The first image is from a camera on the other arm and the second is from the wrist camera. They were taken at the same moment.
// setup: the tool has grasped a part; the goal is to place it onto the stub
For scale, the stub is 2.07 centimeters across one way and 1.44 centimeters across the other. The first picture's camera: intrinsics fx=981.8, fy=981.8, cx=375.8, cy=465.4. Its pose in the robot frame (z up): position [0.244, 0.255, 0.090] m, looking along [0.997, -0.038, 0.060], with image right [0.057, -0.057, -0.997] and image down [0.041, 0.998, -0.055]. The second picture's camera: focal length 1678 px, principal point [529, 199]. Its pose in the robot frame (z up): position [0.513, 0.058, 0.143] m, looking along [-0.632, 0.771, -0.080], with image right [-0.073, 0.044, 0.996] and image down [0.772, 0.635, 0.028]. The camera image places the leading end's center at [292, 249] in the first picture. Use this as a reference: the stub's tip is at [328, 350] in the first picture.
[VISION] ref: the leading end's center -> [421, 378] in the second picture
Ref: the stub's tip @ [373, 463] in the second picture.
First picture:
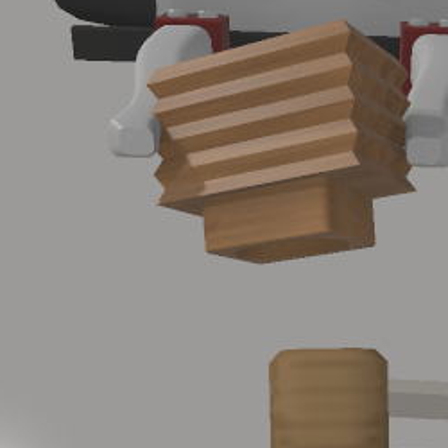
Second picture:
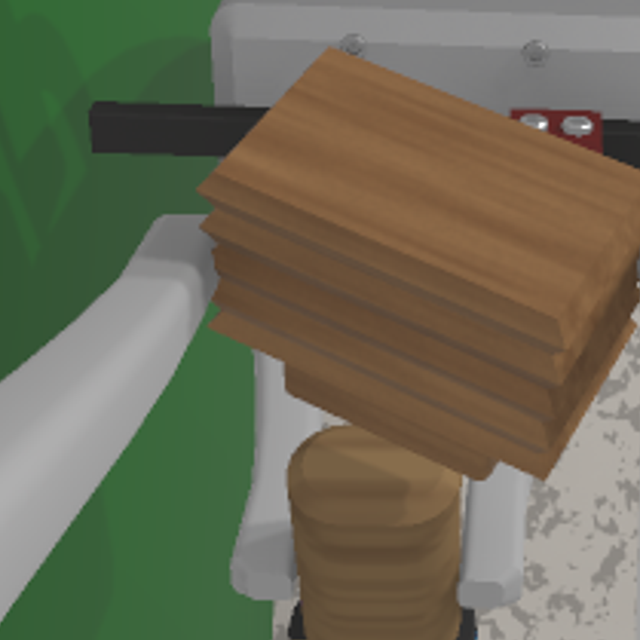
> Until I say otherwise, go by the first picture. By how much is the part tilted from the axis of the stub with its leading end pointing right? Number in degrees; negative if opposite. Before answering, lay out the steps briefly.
Leading end at [292, 249]
30 mm back along its center line: [278, 75]
If it were straight, that would be at [288, 75]
The difference has a component of 9.3 px left
At about 5.78 px/mm, that's 9.3 / 5.78 = 1.6 mm
Its back end leans asin(1.6 / 30) = 3° that way, so its leading end points right
Final answer: 3
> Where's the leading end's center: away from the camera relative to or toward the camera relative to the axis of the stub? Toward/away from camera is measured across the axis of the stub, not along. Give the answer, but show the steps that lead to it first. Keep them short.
The first picture: leading end at [292, 249], stub at [328, 350]
The second picture: leading end at [421, 378], stub at [373, 463]
Let g be the gap along the axis, d the offset away from the first picture's camera, and s the offset to the right in the first picture
s ≈ -5.9 mm
In the first picture it looks 17.7 mm out along the axis: 1.0 g - 0.07 d = 17.7
In the second picture it looks 8.8 mm out along the axis: 0.58 g - 0.81 d + 0.05 s = 8.8
Solving: g = 17.8 mm, d = 1.5 mm
Final answer: Away
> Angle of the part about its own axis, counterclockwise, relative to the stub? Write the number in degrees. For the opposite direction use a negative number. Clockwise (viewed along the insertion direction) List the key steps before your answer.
Across its leading end, its midline runs from [232, 259] to [355, 239]
Matched to the stub, that would run from [221, 254] to [362, 244]
So it's rolled about 26° clockwise
Final answer: -26
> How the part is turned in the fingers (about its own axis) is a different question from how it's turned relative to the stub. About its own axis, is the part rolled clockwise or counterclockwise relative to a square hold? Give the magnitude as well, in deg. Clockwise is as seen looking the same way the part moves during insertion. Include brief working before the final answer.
Across its leading end, its midline runs from [232, 259] to [355, 239]
Square in the fingers, that would run from [221, 254] to [362, 244]
So it's rolled about 26° clockwise
Final answer: Clockwise, 26°
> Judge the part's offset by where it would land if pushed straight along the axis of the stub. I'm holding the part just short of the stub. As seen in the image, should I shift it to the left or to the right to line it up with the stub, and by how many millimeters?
To the right, 5.9 mm
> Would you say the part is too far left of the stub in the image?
Yes
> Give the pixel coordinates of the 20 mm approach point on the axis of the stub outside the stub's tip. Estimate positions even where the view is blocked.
[325, 235]
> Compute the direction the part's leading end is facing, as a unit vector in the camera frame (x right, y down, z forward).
[0.07, 1.00, 0.05]
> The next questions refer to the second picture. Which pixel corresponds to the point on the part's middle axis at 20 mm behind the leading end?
[429, 255]
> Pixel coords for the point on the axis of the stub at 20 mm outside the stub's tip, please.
[367, 356]
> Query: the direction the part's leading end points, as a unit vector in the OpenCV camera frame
[-0.09, 0.70, 0.71]
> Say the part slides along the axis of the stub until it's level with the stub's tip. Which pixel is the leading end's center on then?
[423, 472]
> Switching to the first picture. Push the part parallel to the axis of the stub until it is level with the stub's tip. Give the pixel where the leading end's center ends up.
[294, 351]
